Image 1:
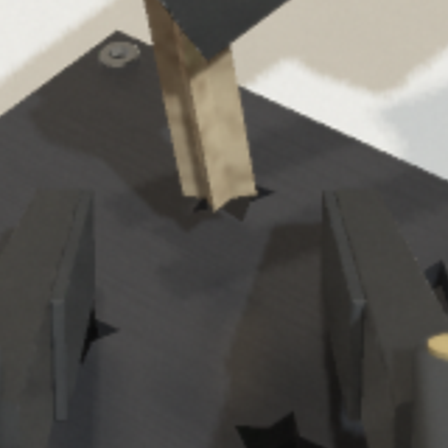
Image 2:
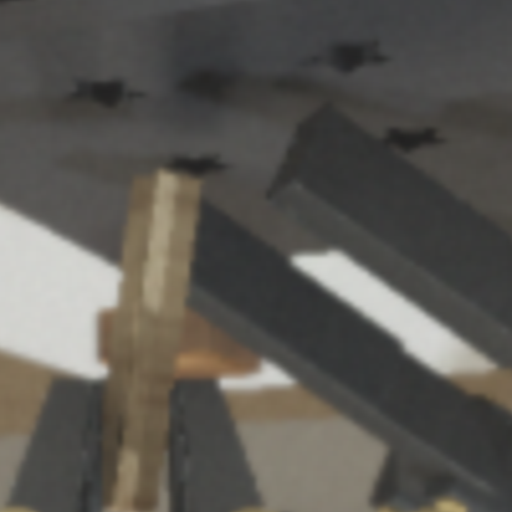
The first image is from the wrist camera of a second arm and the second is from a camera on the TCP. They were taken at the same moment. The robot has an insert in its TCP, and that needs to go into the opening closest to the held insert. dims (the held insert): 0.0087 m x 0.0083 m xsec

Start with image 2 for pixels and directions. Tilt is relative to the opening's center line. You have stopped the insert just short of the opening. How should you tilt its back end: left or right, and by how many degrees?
Right, 6.8°
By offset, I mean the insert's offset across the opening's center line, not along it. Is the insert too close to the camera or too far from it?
Too far
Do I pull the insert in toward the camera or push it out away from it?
Pull it in toward the camera, 4.6 mm.
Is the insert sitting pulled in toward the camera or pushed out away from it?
Pushed out away from the camera, 4.6 mm.
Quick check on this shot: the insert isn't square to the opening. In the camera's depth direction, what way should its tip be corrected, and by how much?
Away from the camera, 2.4°
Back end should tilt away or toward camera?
toward
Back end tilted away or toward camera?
away
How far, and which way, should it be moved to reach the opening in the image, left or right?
8.1 mm left
